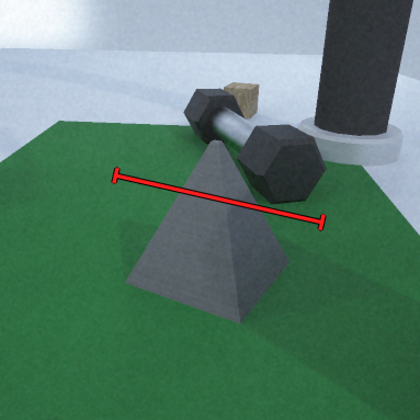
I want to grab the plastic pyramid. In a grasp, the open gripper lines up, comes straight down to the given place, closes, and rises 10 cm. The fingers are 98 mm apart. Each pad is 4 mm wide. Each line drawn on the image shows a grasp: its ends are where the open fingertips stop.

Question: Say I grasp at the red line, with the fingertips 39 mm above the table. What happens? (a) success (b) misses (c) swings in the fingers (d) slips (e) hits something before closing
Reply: a
